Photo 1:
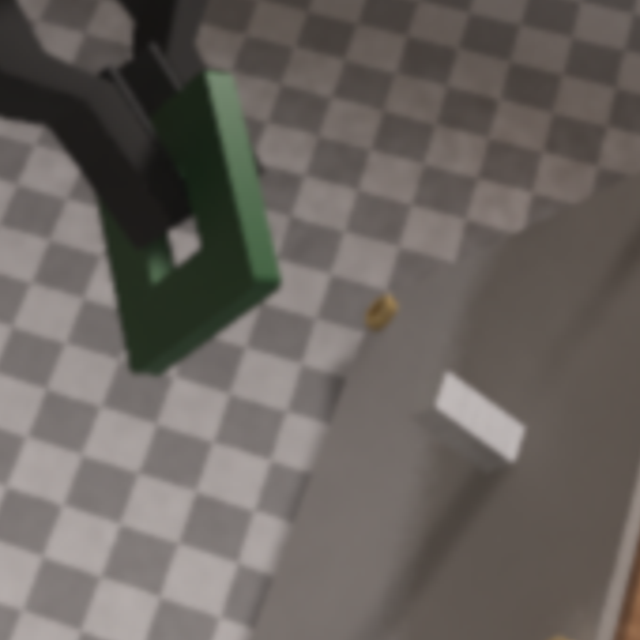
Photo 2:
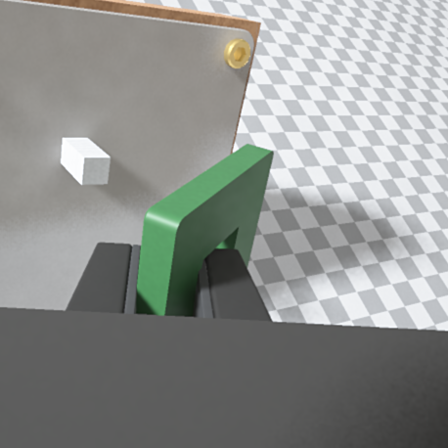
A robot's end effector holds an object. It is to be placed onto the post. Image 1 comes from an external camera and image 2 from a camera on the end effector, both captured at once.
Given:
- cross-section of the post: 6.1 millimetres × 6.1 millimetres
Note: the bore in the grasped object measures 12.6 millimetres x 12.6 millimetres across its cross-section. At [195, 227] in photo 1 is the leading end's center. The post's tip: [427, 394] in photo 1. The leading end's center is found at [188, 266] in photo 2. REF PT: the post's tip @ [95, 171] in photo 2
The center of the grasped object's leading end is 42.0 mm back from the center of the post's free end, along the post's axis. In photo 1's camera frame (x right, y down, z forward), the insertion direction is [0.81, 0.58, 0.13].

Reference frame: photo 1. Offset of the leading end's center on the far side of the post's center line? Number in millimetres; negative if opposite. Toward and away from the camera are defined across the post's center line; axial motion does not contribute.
+0.9

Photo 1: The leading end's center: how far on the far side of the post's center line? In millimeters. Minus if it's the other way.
+0.9

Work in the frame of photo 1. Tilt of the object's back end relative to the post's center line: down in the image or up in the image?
Down

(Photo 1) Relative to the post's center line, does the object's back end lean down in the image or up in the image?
Down

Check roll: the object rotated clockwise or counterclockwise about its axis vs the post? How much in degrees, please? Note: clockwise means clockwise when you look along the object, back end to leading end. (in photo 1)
6° counterclockwise

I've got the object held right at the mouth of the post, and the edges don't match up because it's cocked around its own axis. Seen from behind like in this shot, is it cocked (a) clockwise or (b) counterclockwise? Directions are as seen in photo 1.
b

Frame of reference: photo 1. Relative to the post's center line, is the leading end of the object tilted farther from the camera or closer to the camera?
Farther

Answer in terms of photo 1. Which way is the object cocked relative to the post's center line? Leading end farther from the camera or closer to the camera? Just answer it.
Farther

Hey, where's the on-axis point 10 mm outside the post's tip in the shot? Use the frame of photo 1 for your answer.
[373, 355]

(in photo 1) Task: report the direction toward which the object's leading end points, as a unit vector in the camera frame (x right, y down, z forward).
[0.91, 0.09, 0.41]

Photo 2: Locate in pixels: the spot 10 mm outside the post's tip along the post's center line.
[113, 187]

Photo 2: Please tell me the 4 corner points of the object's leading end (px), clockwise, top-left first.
[143, 209], [248, 140], [216, 300], [124, 402]

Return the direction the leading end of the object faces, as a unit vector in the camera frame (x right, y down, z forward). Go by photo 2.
[-0.85, -0.35, 0.40]

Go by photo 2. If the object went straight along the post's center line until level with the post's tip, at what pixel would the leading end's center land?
[93, 174]

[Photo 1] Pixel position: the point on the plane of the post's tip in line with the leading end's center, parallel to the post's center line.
[425, 393]
